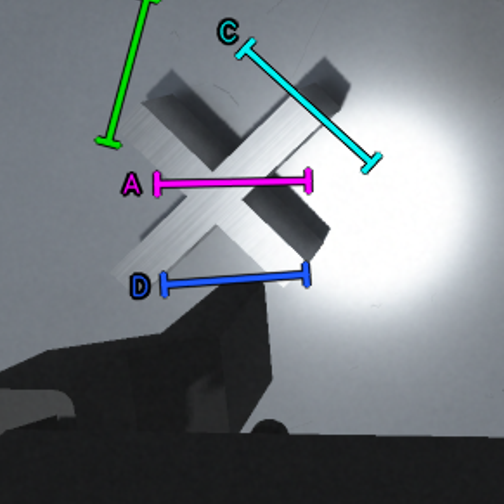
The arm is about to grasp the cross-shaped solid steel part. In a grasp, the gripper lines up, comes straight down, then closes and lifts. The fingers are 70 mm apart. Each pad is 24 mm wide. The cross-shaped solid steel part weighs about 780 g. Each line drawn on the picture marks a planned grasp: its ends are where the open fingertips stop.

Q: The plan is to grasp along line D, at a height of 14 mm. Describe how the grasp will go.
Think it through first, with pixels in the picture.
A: Open fingertips: (164, 284) and (306, 274)
Way in: a finger hits the cross-shaped solid steel part at (308, 264).
Answer: A finger hits the cross-shaped solid steel part on the way in.
